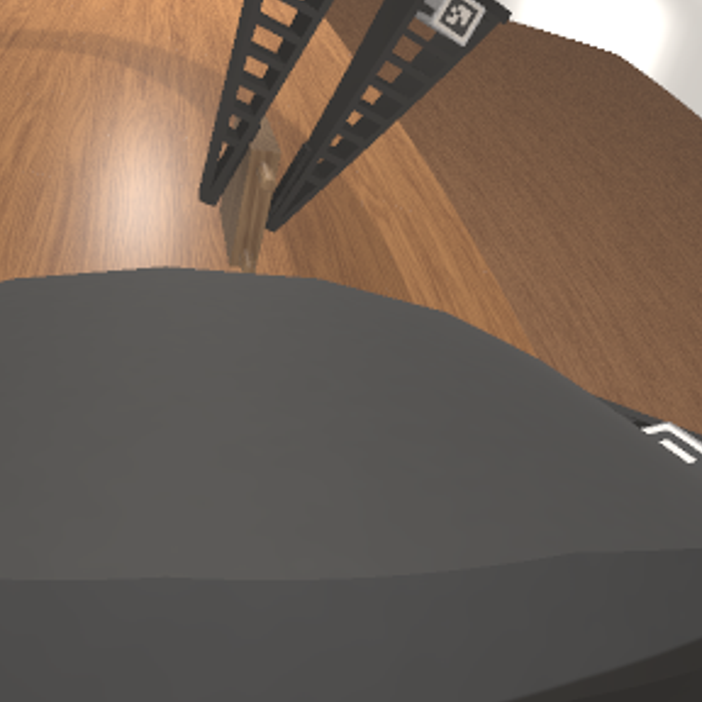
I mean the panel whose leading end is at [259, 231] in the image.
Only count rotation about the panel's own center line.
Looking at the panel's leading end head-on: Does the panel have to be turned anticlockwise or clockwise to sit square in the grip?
clockwise
